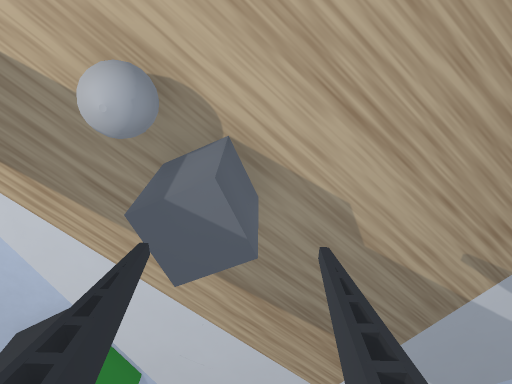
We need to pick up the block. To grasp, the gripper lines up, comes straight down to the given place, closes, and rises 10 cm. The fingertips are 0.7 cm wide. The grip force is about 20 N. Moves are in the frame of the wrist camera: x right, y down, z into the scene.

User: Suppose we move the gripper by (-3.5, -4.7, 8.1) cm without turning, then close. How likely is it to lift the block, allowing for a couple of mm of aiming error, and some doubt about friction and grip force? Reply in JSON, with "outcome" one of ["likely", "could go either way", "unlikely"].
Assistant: {"outcome": "could go either way"}

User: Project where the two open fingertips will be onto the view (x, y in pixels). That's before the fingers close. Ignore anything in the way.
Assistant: (138, 164) and (249, 166)

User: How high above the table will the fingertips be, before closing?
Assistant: 2.7 cm

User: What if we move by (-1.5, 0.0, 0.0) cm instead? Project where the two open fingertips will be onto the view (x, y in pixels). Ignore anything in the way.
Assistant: (116, 248) and (285, 252)

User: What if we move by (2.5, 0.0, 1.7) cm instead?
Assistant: (208, 243) and (360, 246)
